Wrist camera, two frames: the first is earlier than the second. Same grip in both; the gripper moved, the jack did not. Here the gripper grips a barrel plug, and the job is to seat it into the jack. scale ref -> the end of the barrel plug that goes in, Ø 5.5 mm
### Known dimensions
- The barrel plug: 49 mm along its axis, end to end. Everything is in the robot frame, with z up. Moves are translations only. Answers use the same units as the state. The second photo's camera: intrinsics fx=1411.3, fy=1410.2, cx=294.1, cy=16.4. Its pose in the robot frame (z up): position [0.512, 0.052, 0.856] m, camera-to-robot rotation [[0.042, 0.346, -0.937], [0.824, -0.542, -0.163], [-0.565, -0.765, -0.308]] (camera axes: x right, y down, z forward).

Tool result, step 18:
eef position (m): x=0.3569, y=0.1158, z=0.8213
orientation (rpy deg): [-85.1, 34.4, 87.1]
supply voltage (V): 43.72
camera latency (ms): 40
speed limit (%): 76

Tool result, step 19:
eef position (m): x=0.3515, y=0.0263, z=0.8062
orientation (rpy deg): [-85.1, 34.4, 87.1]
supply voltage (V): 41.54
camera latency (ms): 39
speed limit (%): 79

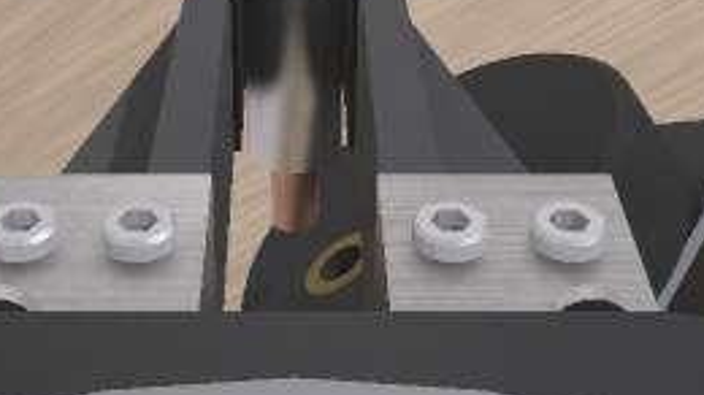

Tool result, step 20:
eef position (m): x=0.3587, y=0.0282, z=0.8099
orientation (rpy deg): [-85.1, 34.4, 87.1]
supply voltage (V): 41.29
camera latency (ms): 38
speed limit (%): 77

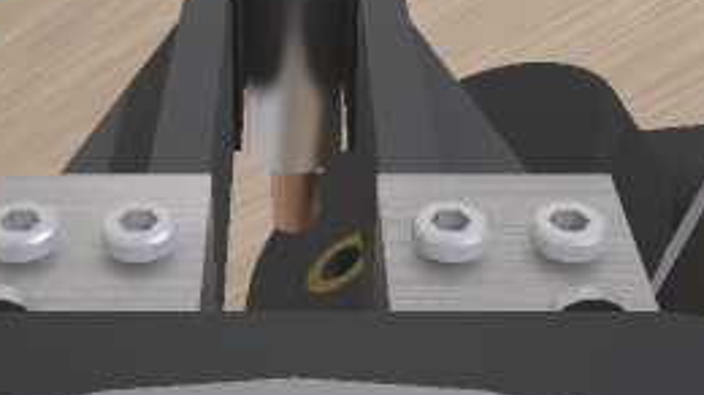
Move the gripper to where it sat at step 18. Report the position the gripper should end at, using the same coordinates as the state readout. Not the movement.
x=0.3569, y=0.1158, z=0.8213
